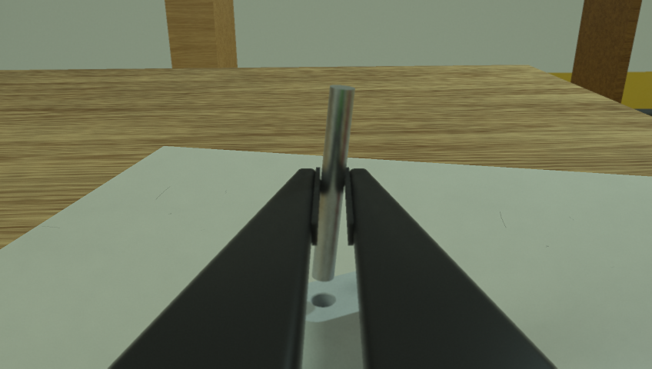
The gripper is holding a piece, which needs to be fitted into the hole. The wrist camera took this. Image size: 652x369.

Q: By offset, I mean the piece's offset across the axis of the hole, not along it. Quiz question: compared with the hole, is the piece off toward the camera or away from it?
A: Away from it
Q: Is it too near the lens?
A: No
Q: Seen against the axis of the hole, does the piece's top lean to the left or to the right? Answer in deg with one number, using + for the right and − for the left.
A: 6
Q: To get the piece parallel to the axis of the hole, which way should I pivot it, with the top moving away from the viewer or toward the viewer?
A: toward
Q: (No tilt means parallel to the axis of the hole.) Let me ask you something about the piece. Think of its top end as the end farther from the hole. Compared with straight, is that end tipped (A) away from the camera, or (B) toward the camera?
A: A
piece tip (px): [322, 275]
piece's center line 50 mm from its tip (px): [339, 120]
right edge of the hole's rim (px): [335, 299]
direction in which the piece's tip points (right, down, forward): [-0.10, 0.94, 0.34]
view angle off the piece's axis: 61°
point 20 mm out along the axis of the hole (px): [322, 243]
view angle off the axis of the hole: 56°
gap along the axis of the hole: 7.7 mm
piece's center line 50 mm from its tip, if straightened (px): [321, 121]
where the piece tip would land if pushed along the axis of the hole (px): [323, 296]
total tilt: 6°
